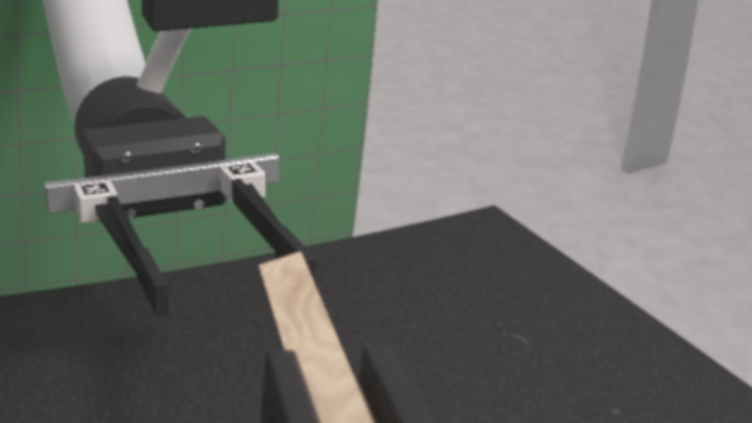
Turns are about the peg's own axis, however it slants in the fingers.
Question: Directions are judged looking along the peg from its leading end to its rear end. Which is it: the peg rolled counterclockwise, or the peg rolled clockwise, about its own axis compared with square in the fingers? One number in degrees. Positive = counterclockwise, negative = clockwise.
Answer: -19
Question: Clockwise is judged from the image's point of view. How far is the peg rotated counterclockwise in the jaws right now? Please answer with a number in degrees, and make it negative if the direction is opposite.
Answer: 19
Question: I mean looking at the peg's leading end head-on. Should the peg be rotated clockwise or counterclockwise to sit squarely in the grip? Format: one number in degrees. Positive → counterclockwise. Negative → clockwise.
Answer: 19
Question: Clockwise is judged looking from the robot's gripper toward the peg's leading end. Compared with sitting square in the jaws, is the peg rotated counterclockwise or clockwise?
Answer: Counterclockwise
